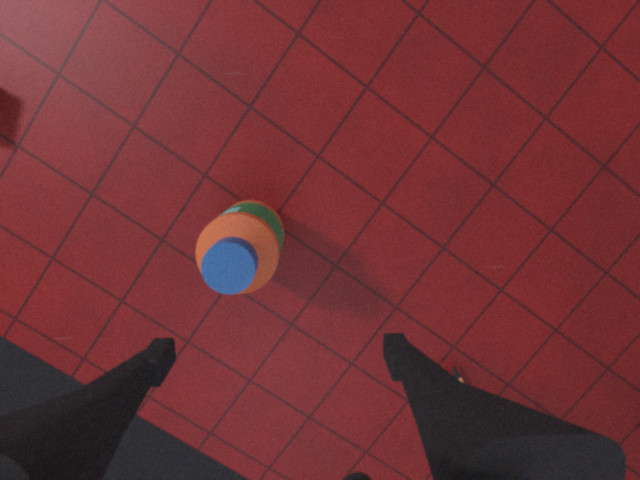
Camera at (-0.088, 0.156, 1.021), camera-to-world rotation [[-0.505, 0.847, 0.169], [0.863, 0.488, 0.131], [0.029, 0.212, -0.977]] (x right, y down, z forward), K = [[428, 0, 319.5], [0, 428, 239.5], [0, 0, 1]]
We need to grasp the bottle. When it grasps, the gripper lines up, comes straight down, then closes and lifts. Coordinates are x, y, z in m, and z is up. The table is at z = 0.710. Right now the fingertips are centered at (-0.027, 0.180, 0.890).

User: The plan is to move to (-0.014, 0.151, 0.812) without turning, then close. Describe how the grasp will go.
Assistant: The fingers miss it, and close on air.

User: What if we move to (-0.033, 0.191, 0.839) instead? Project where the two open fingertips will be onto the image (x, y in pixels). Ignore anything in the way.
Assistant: (237, 297) and (389, 294)

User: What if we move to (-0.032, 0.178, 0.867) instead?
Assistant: (193, 307) and (373, 303)

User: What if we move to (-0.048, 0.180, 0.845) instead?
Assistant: (229, 261) and (390, 258)

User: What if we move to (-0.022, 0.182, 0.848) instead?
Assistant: (203, 317) and (363, 314)

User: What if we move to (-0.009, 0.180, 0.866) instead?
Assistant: (173, 358) and (347, 354)

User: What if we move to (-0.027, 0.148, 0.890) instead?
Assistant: (83, 302) and (297, 298)
